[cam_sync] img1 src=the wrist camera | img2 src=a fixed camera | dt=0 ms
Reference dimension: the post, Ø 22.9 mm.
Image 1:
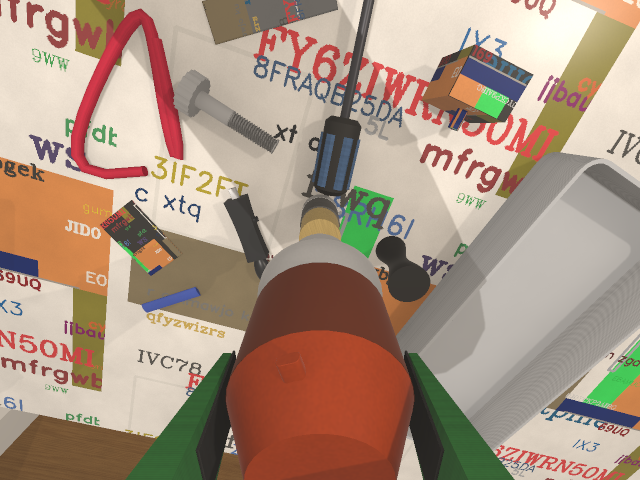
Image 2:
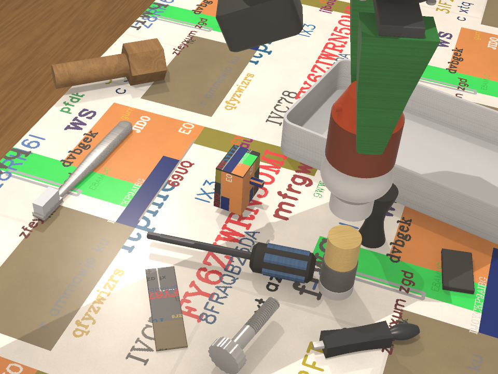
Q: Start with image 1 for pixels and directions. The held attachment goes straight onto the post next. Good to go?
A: Yes. It's lined up and straight, so push it straight on.
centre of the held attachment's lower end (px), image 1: [320, 261]
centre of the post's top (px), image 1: [320, 239]
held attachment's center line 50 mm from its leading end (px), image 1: [320, 335]
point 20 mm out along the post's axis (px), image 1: [320, 254]
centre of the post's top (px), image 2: [344, 236]
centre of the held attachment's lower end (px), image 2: [350, 206]
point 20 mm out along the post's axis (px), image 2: [348, 215]
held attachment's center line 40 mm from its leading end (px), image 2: [359, 159]
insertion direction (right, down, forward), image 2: [-0.05, 0.75, 0.66]
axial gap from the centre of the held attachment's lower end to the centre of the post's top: 27.6 mm
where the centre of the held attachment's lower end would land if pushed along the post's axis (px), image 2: [344, 236]
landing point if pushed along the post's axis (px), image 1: [320, 239]
